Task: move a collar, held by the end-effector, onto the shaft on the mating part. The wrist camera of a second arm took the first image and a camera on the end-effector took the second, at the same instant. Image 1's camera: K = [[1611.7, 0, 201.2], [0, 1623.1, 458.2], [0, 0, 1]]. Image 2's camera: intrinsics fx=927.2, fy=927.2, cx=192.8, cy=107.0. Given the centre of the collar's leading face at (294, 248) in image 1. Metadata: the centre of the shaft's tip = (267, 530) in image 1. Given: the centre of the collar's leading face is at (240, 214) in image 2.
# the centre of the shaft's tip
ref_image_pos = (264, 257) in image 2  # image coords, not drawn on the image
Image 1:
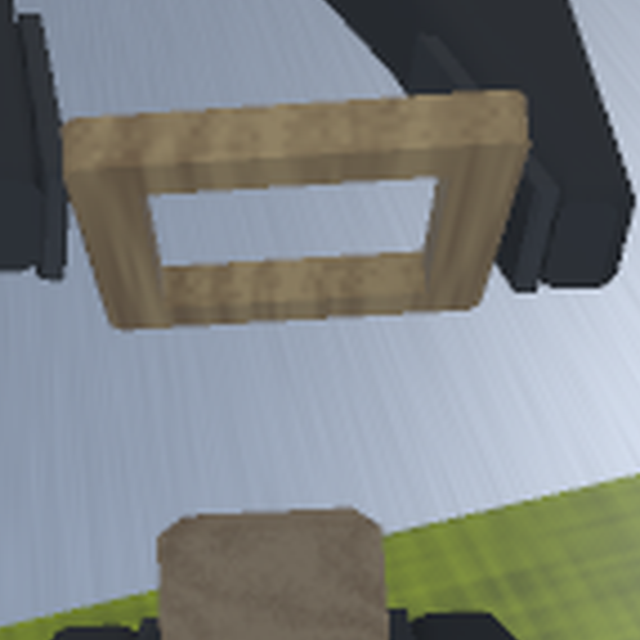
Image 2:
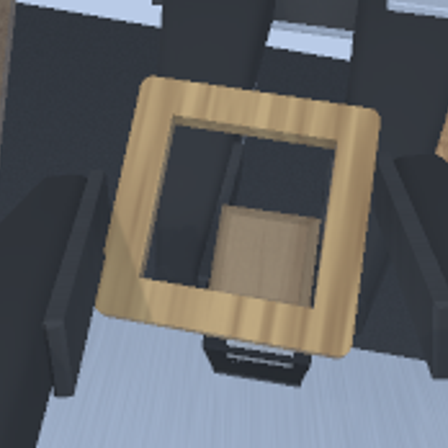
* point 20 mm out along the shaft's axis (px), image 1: (254, 296)
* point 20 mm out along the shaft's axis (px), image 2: (264, 229)
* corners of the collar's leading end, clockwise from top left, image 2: (146, 85), (378, 119), (347, 361), (95, 315)
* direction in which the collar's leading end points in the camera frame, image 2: [0.07, 0.35, 0.93]
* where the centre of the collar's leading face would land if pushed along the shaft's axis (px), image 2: (243, 250)
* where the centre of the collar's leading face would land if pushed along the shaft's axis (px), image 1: (311, 526)
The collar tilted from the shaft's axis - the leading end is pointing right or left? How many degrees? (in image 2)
0°
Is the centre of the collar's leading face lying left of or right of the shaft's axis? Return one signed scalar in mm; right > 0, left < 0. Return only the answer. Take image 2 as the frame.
-3
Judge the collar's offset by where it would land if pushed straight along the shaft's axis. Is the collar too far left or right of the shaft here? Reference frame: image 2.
left
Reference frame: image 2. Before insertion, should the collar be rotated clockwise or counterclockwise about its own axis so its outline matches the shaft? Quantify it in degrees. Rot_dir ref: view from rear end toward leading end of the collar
counterclockwise, 1°
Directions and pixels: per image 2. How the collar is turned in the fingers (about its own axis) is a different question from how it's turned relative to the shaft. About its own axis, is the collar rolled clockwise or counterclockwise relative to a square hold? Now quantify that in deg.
clockwise, 13°
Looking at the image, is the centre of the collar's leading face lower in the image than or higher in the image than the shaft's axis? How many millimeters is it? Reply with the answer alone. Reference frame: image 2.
higher, 1 mm
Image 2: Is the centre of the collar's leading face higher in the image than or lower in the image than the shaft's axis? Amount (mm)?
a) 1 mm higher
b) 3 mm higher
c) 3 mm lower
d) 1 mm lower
a
